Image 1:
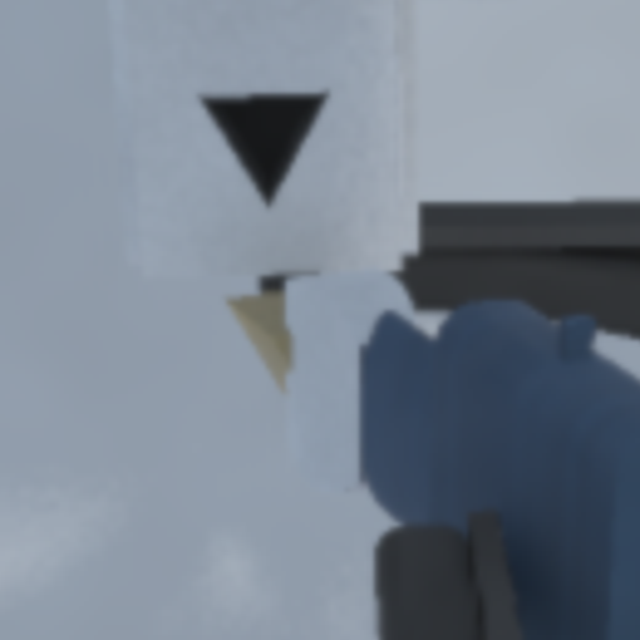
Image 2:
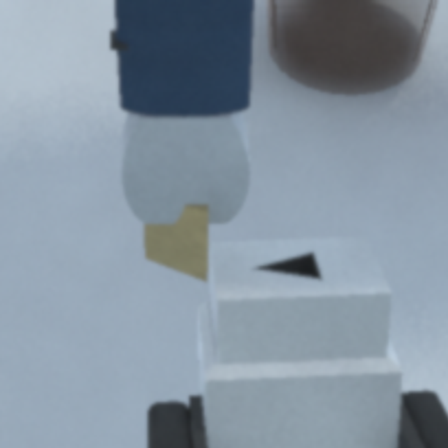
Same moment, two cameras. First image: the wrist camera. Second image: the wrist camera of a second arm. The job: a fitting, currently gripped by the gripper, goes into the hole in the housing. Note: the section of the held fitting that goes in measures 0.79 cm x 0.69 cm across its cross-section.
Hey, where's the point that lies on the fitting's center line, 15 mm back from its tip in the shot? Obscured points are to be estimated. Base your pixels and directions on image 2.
(185, 142)
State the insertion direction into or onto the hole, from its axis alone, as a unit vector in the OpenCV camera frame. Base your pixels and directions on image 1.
[-0.02, -0.52, 0.85]
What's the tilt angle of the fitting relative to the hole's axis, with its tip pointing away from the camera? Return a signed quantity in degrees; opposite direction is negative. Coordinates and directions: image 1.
+2
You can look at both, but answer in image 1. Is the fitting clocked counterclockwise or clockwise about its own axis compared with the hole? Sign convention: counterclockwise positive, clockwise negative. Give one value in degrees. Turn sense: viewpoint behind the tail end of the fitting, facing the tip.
-2
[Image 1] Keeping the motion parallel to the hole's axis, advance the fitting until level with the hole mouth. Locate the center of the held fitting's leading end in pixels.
(279, 317)
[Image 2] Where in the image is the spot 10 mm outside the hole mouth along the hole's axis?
(297, 176)
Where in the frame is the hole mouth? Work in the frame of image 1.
(265, 133)
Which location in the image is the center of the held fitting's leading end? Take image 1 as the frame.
(279, 324)
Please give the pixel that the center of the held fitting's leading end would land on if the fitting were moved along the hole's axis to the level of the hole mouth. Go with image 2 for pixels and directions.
(186, 272)
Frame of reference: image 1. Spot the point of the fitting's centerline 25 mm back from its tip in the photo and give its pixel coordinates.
(426, 441)
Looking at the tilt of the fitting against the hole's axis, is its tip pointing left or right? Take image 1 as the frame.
Left
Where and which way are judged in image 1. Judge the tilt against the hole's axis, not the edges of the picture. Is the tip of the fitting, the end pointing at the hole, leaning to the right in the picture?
No
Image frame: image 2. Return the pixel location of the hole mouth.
(295, 266)
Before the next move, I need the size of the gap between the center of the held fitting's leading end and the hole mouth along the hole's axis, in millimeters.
2
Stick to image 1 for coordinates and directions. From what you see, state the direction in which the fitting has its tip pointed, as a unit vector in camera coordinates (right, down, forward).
[-0.37, -0.47, 0.80]
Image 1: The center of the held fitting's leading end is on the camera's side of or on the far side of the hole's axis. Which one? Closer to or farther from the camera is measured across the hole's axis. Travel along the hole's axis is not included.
Far side
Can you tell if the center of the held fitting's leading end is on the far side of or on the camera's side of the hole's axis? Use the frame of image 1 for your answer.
Far side
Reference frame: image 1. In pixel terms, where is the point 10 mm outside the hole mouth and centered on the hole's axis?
(265, 176)
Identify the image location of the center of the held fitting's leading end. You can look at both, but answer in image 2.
(186, 259)
